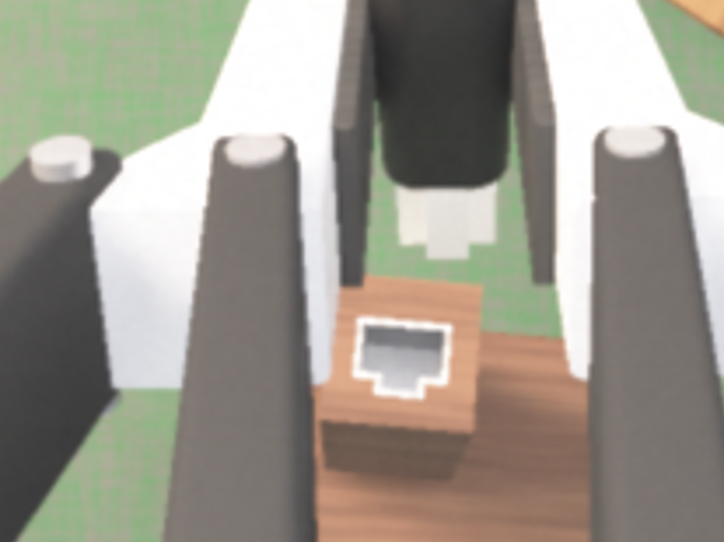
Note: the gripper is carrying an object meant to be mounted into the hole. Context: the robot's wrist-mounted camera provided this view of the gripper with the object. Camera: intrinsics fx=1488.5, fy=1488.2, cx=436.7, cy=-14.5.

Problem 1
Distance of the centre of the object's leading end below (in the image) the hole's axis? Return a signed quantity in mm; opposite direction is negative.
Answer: -7.5
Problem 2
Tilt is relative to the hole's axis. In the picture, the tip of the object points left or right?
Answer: right
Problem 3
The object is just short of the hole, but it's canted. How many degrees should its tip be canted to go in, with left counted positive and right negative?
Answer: +4°
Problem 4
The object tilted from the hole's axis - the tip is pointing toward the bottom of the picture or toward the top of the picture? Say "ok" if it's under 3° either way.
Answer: down
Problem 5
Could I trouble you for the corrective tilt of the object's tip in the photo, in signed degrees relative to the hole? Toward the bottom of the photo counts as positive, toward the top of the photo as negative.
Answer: -16°
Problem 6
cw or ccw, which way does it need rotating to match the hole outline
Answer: cw
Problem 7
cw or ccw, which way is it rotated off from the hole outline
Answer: ccw
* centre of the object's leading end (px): [446, 221]
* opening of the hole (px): [402, 351]
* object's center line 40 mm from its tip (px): [442, 11]
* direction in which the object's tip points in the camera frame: [0.02, 0.66, 0.75]
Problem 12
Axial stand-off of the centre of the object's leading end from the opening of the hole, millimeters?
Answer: Unclear when looking along the axis: roughly 30 to 53 mm. A look from the side would help.
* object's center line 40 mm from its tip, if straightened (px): [470, 105]
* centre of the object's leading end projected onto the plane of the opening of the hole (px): [431, 300]
